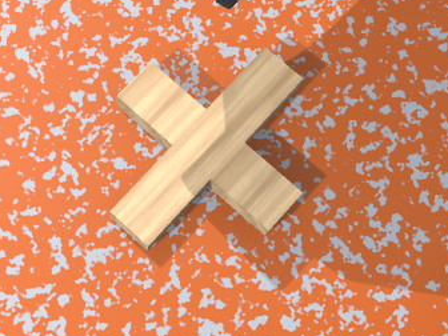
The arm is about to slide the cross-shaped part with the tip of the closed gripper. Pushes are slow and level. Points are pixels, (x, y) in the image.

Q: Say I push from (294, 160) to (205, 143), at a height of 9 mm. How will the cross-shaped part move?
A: It slides along with almost no turn.
